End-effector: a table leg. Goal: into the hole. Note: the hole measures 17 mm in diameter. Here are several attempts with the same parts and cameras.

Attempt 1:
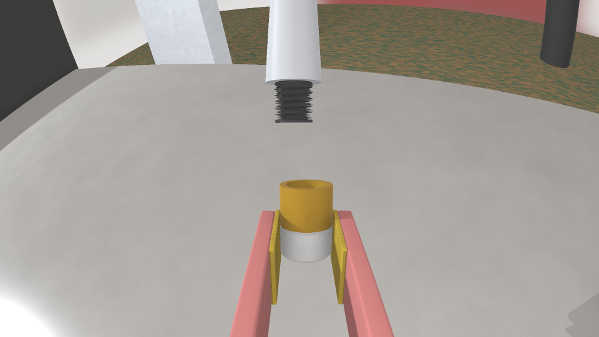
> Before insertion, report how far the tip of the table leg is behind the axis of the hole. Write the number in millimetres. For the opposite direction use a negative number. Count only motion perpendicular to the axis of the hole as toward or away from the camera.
-1
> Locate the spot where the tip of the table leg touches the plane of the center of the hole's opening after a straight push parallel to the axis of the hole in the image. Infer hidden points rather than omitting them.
[293, 184]

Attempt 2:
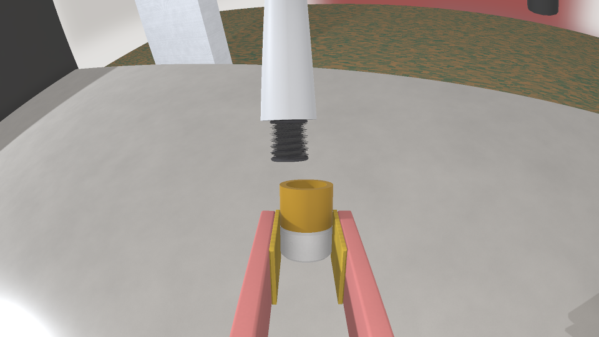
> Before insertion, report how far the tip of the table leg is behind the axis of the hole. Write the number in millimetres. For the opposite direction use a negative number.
-1
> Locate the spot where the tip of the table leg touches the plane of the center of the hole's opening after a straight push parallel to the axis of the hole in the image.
[289, 184]

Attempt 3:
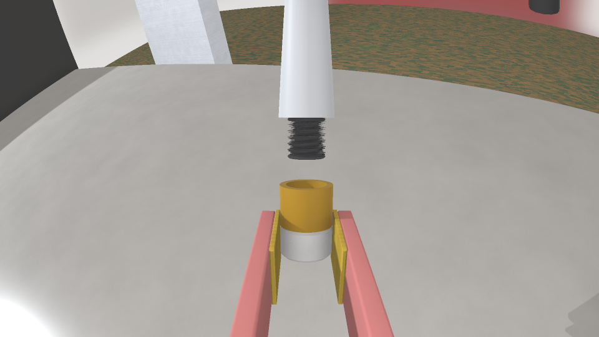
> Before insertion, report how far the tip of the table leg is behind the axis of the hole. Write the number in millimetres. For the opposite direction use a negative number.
0
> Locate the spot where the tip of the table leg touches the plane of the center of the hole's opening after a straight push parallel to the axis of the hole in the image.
[306, 184]

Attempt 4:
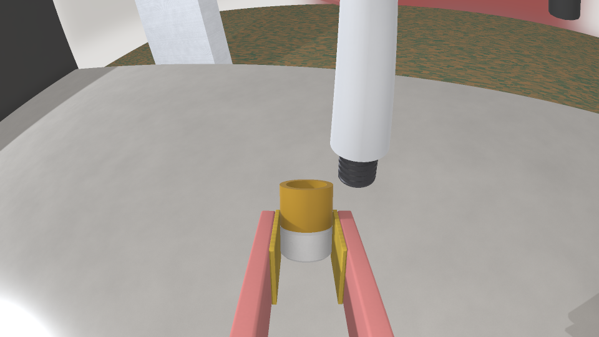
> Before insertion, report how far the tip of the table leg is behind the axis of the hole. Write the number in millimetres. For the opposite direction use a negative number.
0
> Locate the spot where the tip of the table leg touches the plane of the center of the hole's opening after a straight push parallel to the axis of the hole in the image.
[356, 185]

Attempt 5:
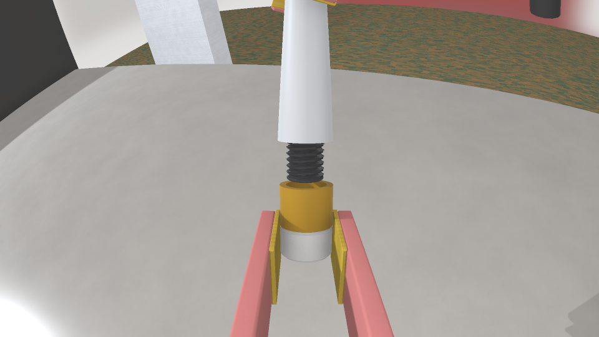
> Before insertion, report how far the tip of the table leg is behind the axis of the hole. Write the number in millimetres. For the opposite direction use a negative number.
2
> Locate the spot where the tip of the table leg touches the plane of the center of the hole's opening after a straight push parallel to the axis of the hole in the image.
[305, 183]

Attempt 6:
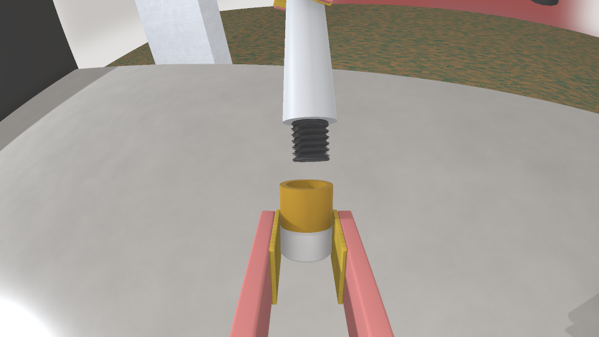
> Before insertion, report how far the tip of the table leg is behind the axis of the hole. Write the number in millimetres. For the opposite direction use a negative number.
1
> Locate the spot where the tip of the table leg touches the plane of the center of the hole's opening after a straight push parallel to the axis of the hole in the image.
[311, 183]

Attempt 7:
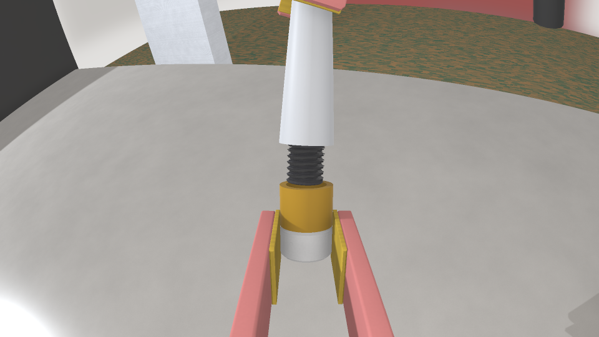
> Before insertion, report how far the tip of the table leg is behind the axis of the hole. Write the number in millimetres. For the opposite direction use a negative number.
3
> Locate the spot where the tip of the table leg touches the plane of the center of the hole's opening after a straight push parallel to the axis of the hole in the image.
[304, 182]

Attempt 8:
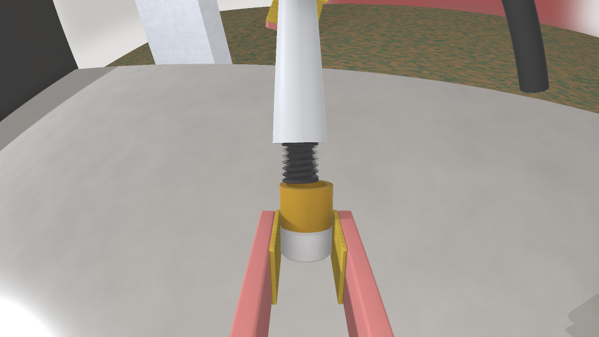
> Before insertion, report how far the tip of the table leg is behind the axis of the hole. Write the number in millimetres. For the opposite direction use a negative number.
2
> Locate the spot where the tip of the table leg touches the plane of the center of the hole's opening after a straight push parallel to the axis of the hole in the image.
[300, 183]
